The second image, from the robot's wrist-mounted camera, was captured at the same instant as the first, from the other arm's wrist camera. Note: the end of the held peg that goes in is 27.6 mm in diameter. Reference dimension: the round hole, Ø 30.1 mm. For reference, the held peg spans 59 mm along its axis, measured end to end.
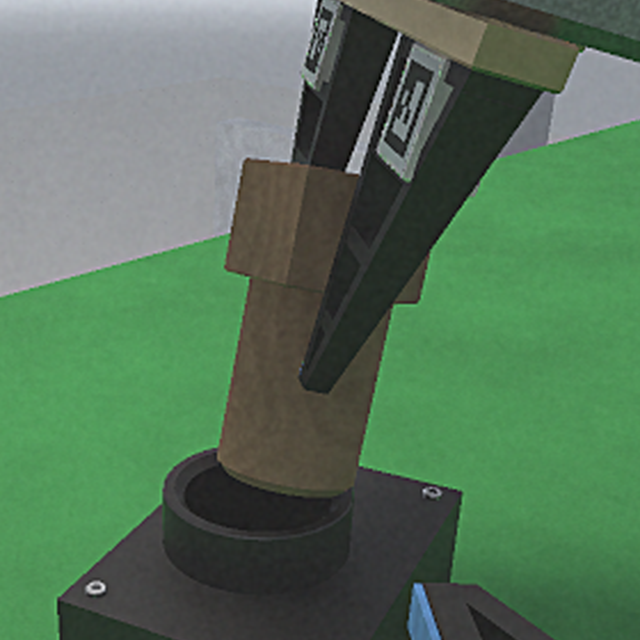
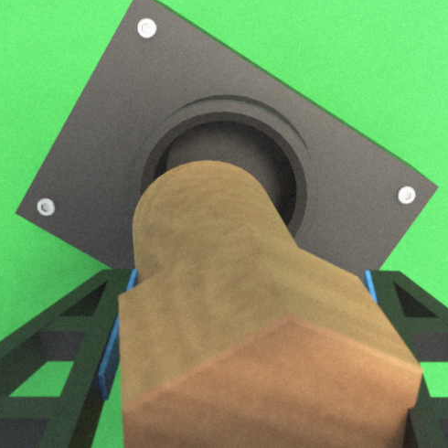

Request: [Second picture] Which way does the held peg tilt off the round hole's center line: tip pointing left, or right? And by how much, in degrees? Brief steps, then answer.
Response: Tip at (203, 221)
50 mm back along its center line: (259, 400)
If it were straight, that would be at (158, 342)
The difference has a component of 116.5 px right
At about 8.24 px/mm, that's 116.5 / 8.24 = 14.1 mm
Its back end leans asin(14.1 / 50) = 16° that way, so its tip points left
Answer: 16° left

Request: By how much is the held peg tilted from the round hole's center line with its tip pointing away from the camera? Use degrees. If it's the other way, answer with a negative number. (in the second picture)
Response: -6

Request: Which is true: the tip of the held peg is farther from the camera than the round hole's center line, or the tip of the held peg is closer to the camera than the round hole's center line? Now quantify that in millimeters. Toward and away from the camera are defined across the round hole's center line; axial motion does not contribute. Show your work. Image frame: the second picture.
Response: The second picture: tip at (203, 221), round hole at (223, 195)
The first picture: tip at (283, 478), round hole at (258, 486)
Let g be the gap along the axis, d the offset away from the second picture's camera, and s the offset to the right in the second picture
s ≈ -2.3 mm
In the second picture it looks 6.2 mm out along the axis: 0.25 g + 0.97 d + 0.04 s = 6.2
In the first picture it looks 1.9 mm out along the axis: 0.87 g - 0.09 d + 0.49 s = 1.9
Solving: g = 4.0 mm, d = 5.4 mm
Answer: 5.4 mm farther
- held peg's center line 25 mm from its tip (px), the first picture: (308, 354)
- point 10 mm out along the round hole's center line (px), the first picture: (259, 443)
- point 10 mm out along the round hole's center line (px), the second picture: (220, 208)
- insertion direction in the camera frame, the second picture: [-0.01, -0.25, 0.97]
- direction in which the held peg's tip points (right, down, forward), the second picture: [-0.25, -0.42, 0.88]
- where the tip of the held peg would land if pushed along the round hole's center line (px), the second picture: (205, 216)
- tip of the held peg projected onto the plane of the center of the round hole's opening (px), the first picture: (282, 496)
